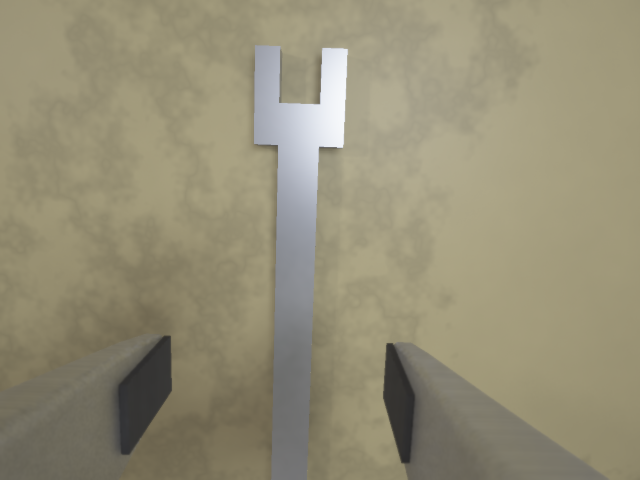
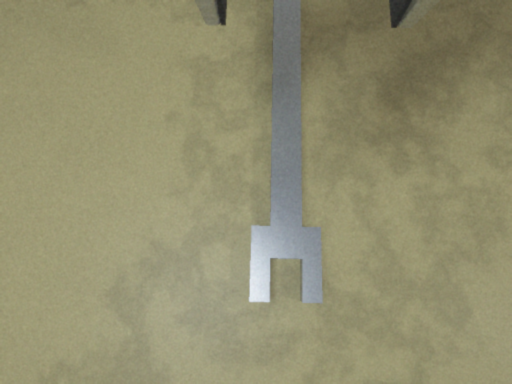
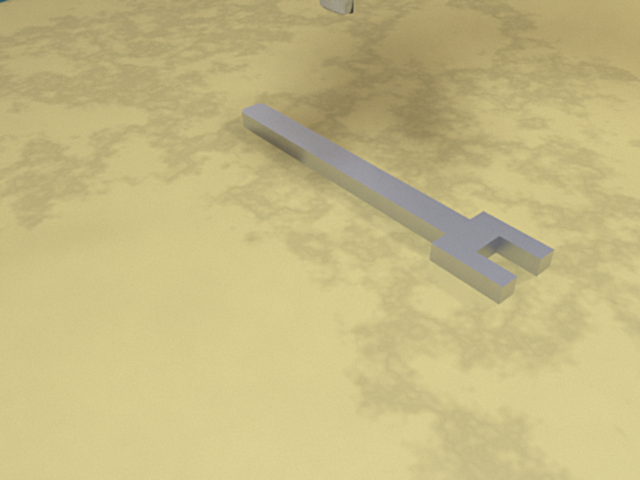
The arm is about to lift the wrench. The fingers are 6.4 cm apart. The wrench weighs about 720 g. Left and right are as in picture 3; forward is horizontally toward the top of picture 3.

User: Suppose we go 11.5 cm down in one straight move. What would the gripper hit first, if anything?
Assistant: Nothing
